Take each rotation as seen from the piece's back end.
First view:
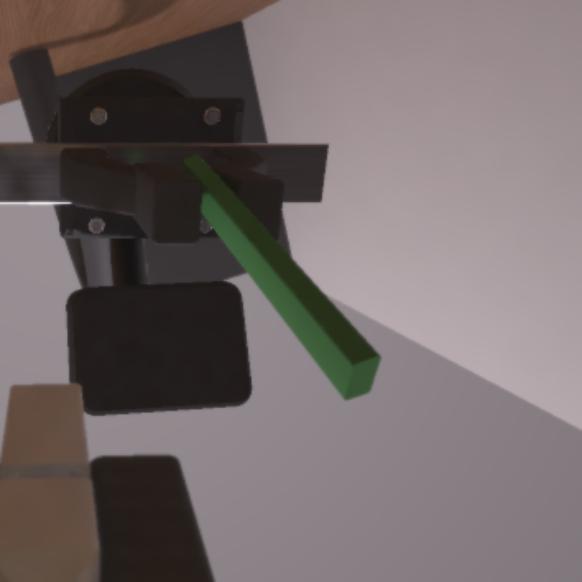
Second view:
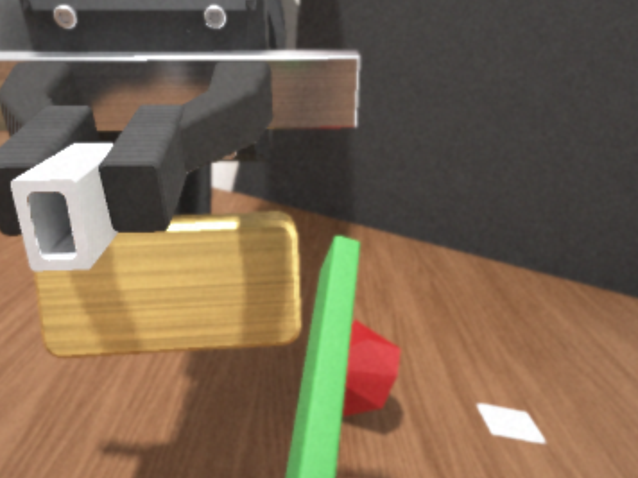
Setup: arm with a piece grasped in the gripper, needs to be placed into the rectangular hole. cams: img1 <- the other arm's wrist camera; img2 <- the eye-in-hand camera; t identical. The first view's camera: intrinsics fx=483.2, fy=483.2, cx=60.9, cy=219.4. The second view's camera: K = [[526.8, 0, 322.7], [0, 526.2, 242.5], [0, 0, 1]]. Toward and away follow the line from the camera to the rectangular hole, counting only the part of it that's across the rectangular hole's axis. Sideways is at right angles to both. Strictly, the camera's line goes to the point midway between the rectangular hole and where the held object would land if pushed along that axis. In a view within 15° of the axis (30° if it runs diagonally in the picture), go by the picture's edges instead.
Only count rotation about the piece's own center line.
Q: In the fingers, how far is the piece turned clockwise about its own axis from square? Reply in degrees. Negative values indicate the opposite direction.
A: 14
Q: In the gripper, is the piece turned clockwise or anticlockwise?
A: Clockwise
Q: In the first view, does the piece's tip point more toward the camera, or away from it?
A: Toward
